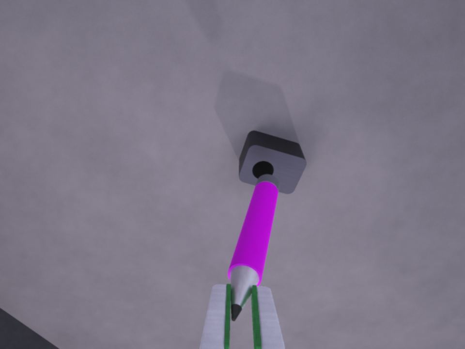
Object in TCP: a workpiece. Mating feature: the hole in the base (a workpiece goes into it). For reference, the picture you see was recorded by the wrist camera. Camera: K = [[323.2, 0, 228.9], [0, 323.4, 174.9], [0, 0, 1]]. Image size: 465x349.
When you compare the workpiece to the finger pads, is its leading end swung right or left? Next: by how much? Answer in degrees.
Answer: Right, 12 deg

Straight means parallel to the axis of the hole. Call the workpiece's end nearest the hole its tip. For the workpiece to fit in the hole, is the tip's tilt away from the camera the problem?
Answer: Yes

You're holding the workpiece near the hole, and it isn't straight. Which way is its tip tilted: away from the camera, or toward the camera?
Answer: away

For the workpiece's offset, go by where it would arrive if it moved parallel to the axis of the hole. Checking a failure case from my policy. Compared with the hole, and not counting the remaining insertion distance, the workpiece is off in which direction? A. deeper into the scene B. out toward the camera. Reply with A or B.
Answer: B

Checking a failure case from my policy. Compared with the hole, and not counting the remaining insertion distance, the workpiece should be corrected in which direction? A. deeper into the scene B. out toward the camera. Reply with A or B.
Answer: A

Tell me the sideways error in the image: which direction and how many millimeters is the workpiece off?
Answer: Right, 3 mm

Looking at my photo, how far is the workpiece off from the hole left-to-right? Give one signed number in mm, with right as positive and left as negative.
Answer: +3 mm

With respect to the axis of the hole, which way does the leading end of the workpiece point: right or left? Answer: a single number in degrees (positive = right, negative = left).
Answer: 11

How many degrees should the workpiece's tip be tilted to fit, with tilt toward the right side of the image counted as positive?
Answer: -11°
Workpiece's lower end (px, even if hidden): [268, 183]
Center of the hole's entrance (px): [262, 170]
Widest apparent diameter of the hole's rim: 22 px
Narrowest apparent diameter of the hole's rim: 19 px
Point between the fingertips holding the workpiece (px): [241, 291]
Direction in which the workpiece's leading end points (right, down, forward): [0.23, -0.47, 0.85]
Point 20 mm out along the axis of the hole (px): [264, 182]
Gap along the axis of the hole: 29 mm
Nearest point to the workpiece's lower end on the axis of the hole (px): [265, 188]
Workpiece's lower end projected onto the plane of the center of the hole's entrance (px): [265, 165]
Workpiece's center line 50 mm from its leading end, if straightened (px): [274, 224]
